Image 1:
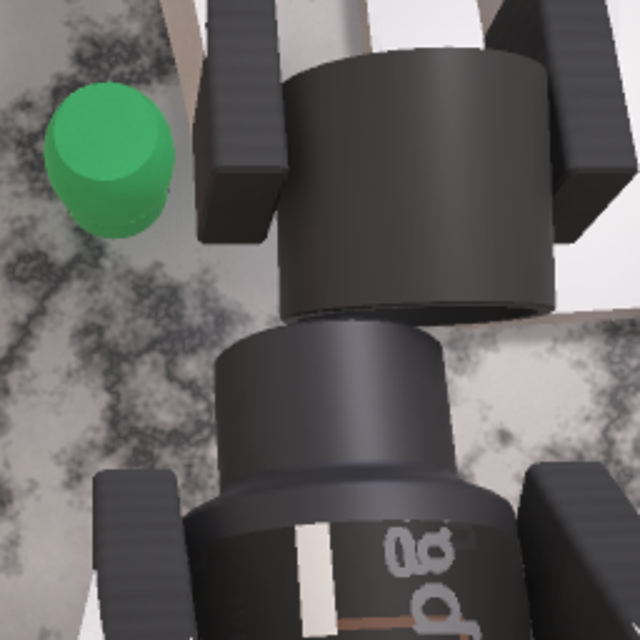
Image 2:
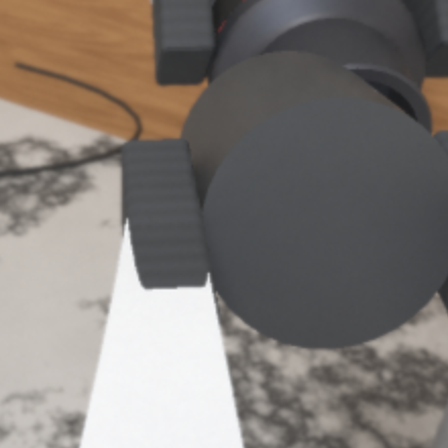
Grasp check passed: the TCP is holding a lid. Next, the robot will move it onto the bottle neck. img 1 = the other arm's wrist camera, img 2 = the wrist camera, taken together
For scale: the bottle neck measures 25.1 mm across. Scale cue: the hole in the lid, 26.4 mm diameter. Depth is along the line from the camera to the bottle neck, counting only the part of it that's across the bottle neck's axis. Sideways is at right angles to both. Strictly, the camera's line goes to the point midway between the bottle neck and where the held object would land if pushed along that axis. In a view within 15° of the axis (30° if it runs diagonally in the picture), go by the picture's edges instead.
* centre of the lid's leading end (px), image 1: [414, 317]
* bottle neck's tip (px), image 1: [326, 358]
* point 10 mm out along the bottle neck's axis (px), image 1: [319, 275]
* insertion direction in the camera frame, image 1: [0.03, 0.94, -0.34]
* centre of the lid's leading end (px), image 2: [284, 156]
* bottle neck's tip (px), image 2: [347, 141]
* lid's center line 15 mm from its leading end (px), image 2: [310, 193]
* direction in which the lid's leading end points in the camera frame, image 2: [-0.07, -0.20, 0.98]
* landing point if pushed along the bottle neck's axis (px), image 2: [278, 138]
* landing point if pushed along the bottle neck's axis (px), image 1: [419, 355]

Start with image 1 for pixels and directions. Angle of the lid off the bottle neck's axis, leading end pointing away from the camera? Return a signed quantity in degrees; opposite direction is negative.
16.4

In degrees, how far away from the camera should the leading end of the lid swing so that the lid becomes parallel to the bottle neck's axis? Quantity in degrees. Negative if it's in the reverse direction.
-16.4

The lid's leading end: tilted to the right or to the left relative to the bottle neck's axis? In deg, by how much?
3.8 degrees left

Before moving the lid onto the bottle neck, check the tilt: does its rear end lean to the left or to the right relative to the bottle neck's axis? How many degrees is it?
3.8 degrees right

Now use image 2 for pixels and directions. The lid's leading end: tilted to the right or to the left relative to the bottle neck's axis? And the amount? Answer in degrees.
6.9 degrees left
